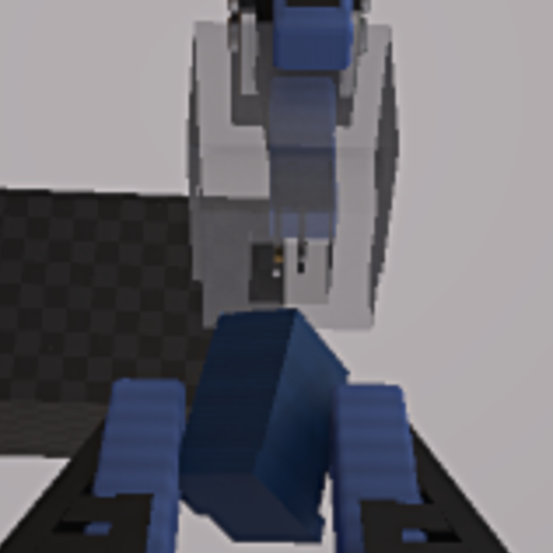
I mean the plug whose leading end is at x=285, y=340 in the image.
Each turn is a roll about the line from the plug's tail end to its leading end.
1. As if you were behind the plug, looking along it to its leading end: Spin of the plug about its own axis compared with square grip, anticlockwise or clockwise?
anticlockwise
